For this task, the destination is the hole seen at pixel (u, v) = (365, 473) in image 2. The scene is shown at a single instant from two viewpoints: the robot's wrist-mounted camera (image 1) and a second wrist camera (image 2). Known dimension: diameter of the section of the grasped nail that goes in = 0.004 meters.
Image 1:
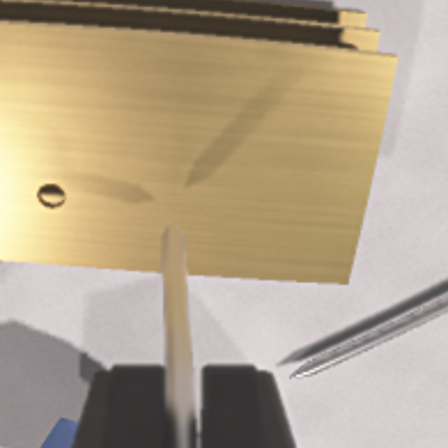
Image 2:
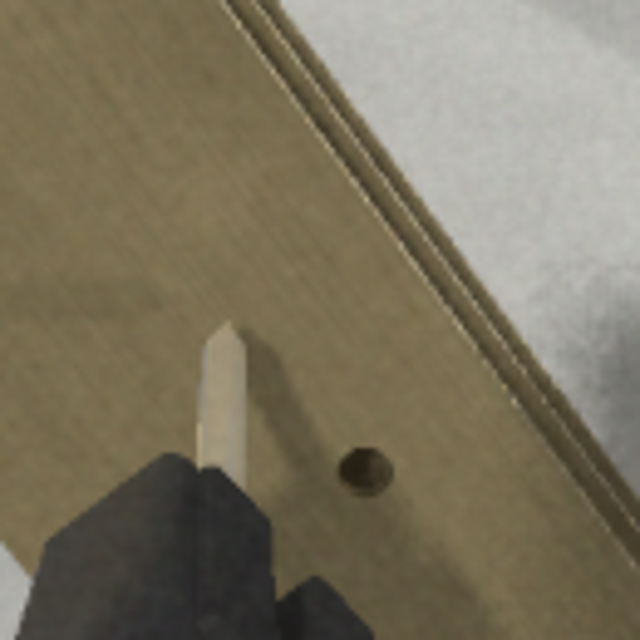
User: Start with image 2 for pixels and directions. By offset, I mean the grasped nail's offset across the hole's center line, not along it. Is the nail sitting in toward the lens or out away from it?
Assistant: in
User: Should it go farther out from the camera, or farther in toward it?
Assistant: Farther out from the camera, 20 mm.
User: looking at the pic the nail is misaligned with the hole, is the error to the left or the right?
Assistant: to the left
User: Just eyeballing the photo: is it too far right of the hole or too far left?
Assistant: It's too far left.
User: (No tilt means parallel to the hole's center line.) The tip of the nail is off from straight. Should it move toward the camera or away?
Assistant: toward
